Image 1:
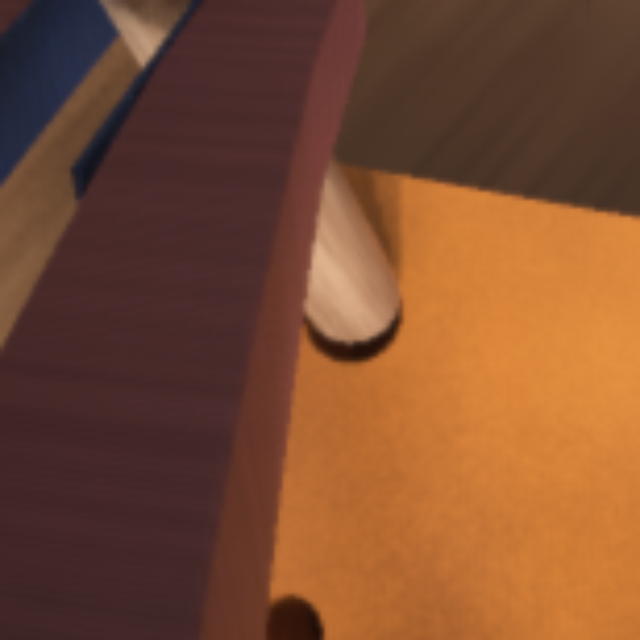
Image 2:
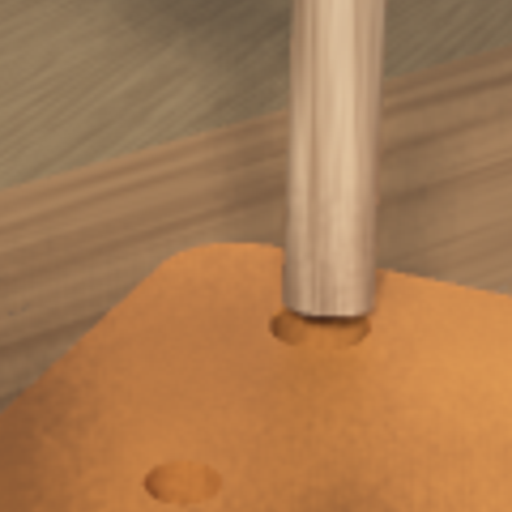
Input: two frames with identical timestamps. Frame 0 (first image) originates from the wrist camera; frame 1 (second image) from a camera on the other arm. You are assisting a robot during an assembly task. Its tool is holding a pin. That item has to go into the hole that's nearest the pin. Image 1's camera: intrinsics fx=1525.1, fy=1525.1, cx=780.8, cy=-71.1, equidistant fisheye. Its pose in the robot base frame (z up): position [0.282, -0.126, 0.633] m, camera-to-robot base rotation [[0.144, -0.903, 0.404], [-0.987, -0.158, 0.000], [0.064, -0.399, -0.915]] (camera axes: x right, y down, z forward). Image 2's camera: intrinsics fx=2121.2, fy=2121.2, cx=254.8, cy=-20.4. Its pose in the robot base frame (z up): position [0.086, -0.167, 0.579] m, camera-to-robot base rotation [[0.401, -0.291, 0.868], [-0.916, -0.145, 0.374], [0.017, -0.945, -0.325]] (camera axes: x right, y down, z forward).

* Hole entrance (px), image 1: (351, 310)
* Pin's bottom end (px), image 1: (352, 296)
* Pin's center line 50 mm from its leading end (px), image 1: (232, 92)
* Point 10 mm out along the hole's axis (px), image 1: (333, 296)
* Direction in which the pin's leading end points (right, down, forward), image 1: [-0.03, 0.57, 0.82]
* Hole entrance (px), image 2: (319, 324)
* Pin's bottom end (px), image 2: (327, 302)
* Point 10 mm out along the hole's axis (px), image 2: (322, 251)
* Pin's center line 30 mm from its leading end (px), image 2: (337, 62)
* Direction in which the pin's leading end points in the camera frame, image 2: [-0.03, 0.99, 0.13]
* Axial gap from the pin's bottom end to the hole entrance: 2.5 mm
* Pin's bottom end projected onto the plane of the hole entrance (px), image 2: (327, 320)
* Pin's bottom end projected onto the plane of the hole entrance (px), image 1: (357, 299)
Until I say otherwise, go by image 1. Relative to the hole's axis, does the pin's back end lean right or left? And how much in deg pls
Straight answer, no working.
Left, 2 degrees
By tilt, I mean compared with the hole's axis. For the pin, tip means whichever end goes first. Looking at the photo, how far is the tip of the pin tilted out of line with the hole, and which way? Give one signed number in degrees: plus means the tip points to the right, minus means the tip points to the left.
2°
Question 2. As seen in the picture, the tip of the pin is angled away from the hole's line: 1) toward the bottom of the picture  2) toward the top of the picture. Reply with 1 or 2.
1
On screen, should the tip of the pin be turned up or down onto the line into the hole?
up
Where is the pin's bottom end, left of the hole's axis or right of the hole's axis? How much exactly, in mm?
Right, 0.6 mm
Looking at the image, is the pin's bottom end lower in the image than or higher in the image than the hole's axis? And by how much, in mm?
Higher, 1.4 mm
